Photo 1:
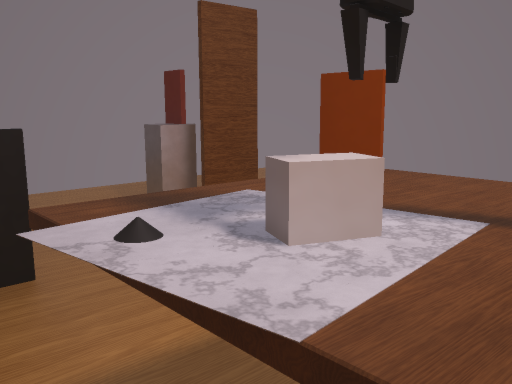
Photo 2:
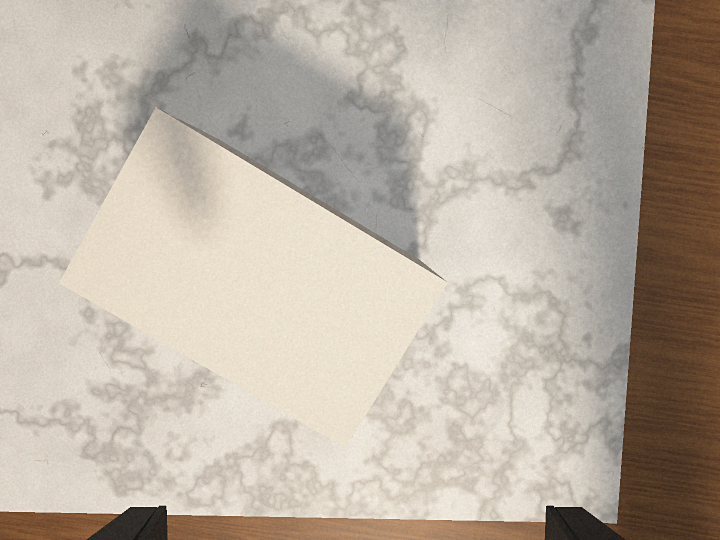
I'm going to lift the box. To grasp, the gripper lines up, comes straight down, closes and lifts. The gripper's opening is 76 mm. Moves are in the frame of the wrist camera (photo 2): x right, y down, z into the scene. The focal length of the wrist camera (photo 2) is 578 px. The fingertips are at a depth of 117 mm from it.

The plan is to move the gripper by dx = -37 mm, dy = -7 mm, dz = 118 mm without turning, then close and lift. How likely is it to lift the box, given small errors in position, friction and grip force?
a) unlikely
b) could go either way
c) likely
a
